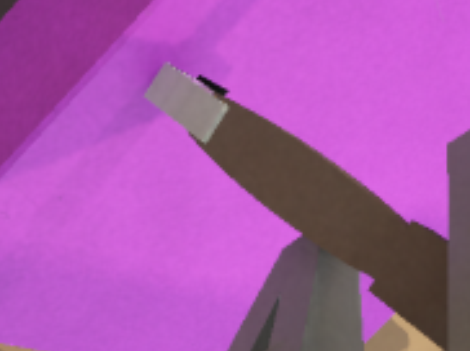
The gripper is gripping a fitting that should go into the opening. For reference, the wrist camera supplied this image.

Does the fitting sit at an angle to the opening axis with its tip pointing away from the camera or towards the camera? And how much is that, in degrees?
Away, 6°

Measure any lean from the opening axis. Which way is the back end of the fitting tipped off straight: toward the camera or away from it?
The back end is tipped toward the camera.

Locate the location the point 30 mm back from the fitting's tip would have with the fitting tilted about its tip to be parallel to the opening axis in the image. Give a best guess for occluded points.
(308, 327)

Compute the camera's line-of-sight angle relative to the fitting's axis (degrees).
40°

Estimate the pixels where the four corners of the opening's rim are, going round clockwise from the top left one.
(199, 75), (229, 91), (200, 121), (170, 106)

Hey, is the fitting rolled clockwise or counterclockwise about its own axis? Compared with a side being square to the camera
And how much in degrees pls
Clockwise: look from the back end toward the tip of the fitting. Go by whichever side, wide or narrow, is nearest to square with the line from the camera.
Counterclockwise, 7°

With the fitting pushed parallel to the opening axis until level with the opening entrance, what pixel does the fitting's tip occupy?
(165, 81)

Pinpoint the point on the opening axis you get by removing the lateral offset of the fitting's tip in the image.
(202, 102)

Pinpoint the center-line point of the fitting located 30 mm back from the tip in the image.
(379, 243)

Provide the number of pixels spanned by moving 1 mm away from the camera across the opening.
7.2

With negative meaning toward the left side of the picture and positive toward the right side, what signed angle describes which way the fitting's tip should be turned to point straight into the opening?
+15°

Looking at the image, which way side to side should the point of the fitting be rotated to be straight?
Right

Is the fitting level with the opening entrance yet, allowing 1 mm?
Yes

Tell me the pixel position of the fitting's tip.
(167, 85)

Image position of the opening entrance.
(200, 98)

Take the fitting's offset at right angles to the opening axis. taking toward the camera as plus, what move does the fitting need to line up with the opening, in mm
-4 mm

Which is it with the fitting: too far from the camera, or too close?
Too close to the camera, 4 mm.

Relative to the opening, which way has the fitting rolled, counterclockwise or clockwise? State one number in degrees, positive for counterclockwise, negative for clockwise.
-1
